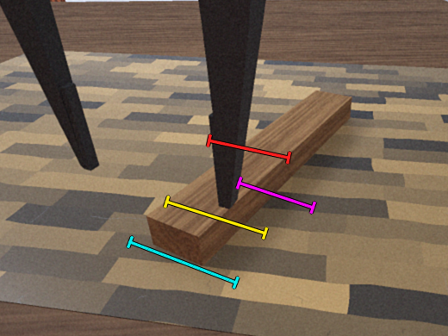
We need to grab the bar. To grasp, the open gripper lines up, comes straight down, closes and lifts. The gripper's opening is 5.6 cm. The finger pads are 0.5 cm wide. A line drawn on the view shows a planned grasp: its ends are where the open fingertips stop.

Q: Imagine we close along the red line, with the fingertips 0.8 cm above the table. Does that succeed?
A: No
